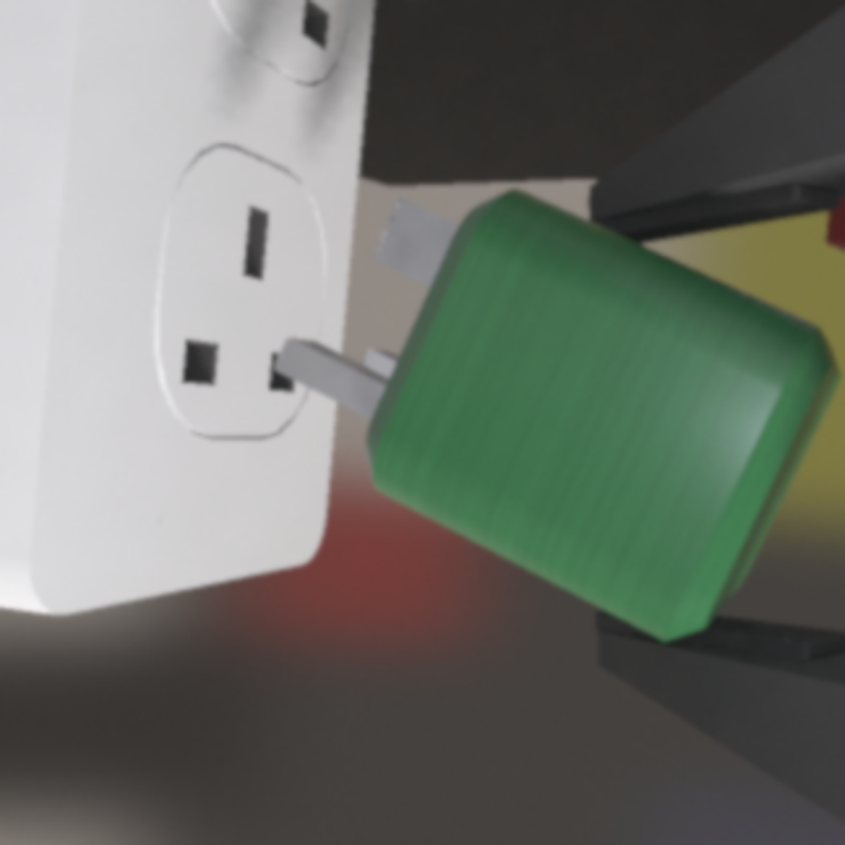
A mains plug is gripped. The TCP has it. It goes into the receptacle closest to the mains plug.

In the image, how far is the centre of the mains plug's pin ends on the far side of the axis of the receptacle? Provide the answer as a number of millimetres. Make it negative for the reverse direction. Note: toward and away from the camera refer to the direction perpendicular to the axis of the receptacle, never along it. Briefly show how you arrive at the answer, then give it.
Leading end at x=365, y=286, receptacle at x=251, y=298
Gap along the axis ≈ 22.7 mm
Pushed straight in, it lands at x=195, y=273
Its miss has a component of 56.6 px to the near side
Scale that way ≈ 4.08 px/mm
Offset = 56.6 / 4.08 = 13.9 mm
Answer: -13.9
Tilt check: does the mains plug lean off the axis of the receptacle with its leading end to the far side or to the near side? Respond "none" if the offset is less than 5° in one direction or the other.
none
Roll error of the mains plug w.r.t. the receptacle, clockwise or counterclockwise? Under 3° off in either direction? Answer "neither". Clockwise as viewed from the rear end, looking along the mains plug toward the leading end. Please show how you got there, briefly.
Across its leading end, its midline runs from x=327, y=373 to x=404, y=199
Matched to the receptacle, that would run from x=326, y=373 to x=405, y=199
So it's rolled about 1° counterclockwise
Answer: neither
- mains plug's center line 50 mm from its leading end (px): x=738, y=468
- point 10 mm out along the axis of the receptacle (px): x=319, y=303
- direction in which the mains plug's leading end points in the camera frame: [-0.88, -0.43, 0.18]
